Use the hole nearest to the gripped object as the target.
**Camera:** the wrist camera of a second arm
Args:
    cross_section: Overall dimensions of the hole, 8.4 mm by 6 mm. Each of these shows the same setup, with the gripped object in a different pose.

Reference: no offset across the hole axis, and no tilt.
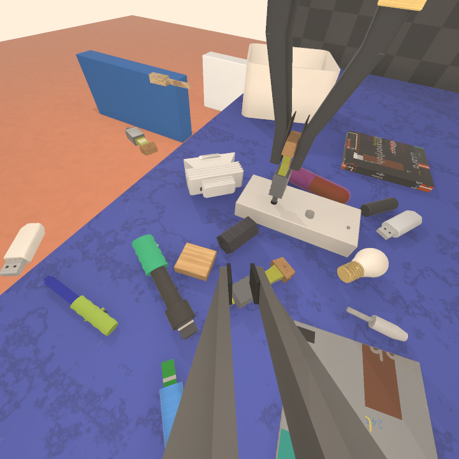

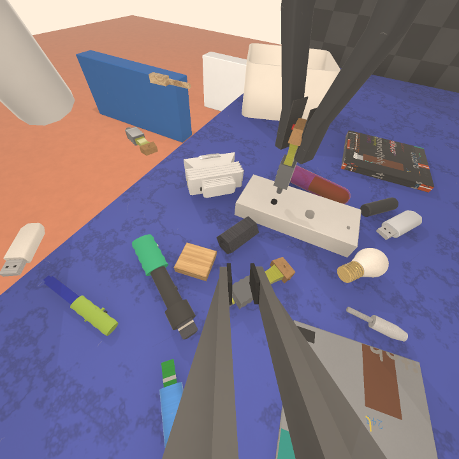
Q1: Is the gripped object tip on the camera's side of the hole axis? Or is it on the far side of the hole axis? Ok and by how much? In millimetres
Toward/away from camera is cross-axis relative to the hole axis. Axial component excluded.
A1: far side, 3.7 mm
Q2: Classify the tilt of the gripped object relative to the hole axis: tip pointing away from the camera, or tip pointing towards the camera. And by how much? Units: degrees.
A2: away, 0.6 deg
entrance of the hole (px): (274, 201)

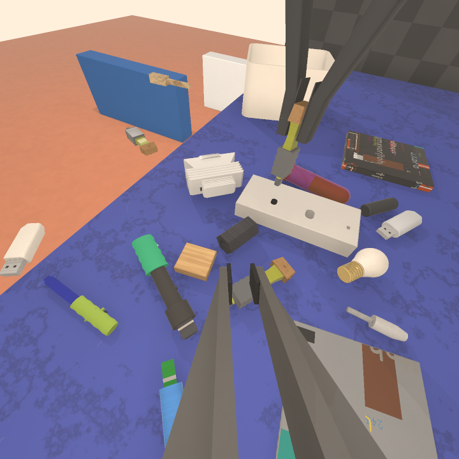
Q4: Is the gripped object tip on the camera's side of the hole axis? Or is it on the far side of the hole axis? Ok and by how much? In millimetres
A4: camera's side, 1.3 mm
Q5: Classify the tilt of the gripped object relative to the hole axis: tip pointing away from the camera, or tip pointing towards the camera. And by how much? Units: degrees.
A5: towards, 9.1 deg
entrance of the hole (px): (274, 201)

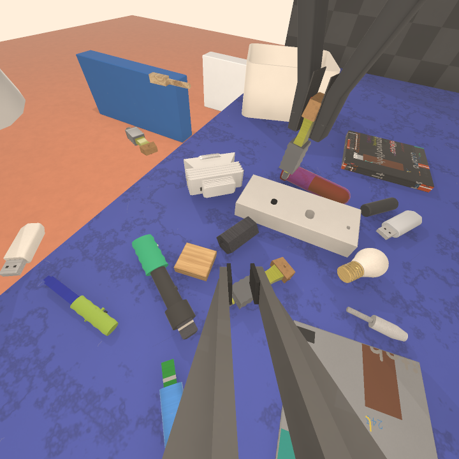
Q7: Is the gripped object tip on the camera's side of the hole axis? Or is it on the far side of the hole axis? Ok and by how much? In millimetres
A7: far side, 1.6 mm
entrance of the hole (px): (274, 201)

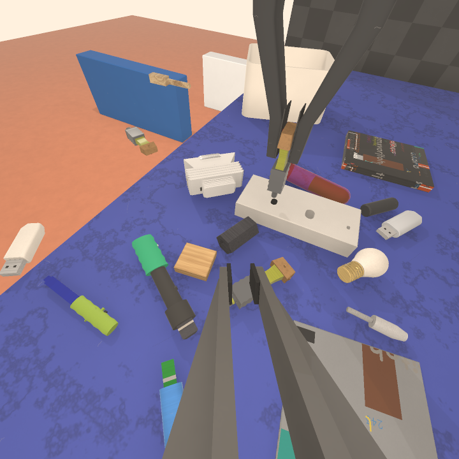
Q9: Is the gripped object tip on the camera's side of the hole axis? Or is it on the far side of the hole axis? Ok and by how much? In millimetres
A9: camera's side, 2.8 mm
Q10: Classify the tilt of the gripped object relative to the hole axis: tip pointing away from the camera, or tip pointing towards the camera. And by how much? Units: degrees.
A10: away, 2.2 deg
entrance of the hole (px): (274, 201)

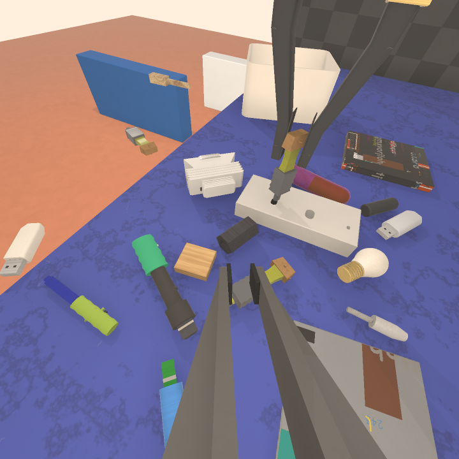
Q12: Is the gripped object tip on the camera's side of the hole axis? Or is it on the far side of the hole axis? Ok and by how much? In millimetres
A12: far side, 1.4 mm
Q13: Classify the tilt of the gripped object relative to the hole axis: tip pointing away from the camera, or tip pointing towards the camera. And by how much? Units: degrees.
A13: towards, 4.9 deg
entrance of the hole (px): (274, 201)

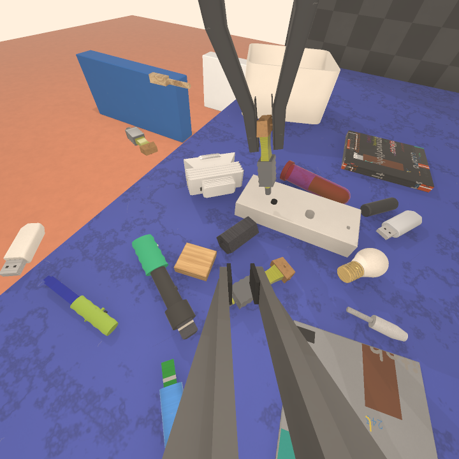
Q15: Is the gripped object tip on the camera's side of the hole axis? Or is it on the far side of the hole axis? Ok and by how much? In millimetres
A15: camera's side, 2.9 mm
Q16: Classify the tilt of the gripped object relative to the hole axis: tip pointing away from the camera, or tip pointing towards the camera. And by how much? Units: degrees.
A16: towards, 9.2 deg
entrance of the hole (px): (274, 201)

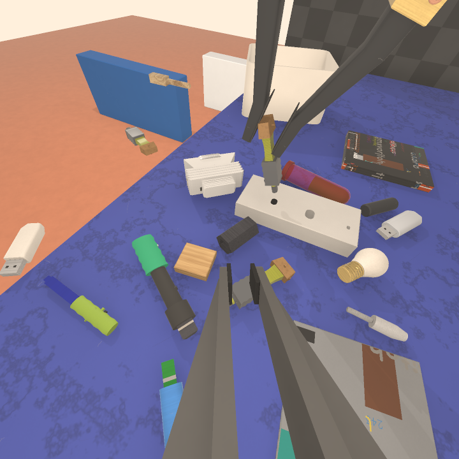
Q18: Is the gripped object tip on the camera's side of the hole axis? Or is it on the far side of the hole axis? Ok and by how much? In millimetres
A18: far side, 1.2 mm
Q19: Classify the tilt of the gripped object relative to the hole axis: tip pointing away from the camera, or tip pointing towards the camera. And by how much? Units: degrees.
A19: towards, 3.3 deg
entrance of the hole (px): (274, 201)
